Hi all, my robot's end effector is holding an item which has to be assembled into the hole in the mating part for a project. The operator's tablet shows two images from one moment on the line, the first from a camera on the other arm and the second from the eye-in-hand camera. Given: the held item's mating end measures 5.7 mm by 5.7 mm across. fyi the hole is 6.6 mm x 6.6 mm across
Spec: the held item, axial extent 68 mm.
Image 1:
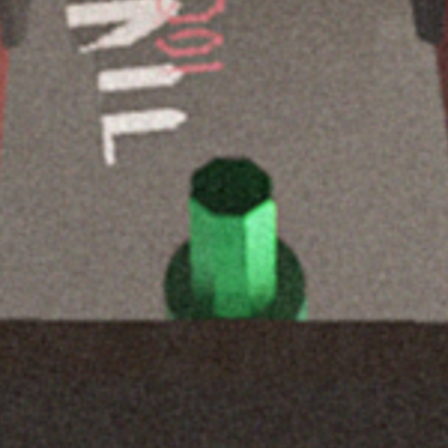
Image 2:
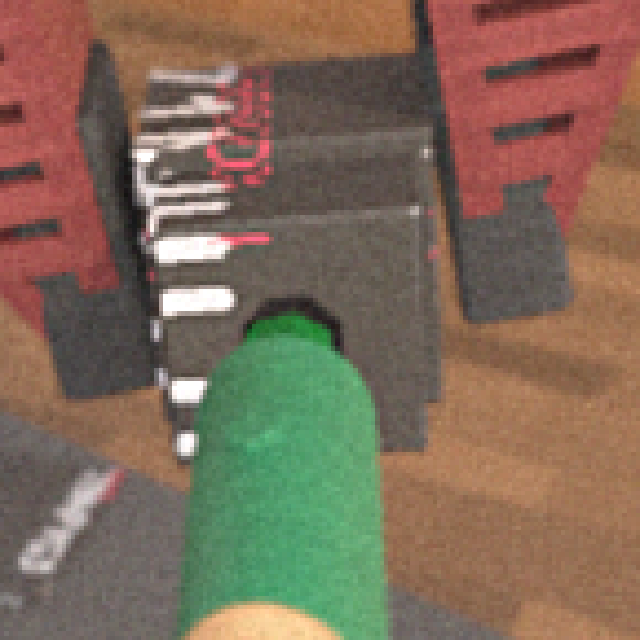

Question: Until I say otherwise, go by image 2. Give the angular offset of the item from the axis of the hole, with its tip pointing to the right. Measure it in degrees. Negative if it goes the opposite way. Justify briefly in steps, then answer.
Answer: Tip at (287, 358)
30 mm back along its center line: (282, 598)
If it were straight, that would be at (282, 598)
The difference has a component of 0.0 px to the right
At about 20.07 px/mm, that's 0.0 / 20.07 = 0.0 mm
Its rear end leans asin(0.0 / 30) = 0° that way
Answer: 0
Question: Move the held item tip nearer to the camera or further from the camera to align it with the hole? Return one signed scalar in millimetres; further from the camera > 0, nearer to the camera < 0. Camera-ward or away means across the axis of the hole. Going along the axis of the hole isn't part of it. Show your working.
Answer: Image 2: tip at (287, 358), hole at (292, 344)
Image 1: tip at (230, 185), hole at (222, 61)
Let g be the gap along the axis, d the offset away from image 2's camera, and s the offset to the right in image 2
s ≈ -0.3 mm
In image 2 it looks 0.9 mm out along the axis: 0.39 g + 0.92 d = 0.9
In image 1 it looks 8.3 mm out along the axis: 0.74 g - 0.65 d - 0.14 s = 8.3
Solving: g = 8.8 mm, d = -2.7 mm
Answer: +2.7
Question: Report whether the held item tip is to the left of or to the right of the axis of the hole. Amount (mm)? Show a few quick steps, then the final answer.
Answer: Tip at (287, 358), hole at (292, 344)
Gap along the axis ≈ 8.7 mm
Pushed straight in, it lands at (288, 304)
Its miss has a component of 5.1 px to the left
Scale that way ≈ 15.54 px/mm
Offset = 5.1 / 15.54 = 0.3 mm
Answer: left, 0.3 mm
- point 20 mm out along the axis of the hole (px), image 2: (290, 481)
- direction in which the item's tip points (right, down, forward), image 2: [0.05, -0.55, 0.84]
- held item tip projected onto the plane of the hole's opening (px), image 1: (227, 90)
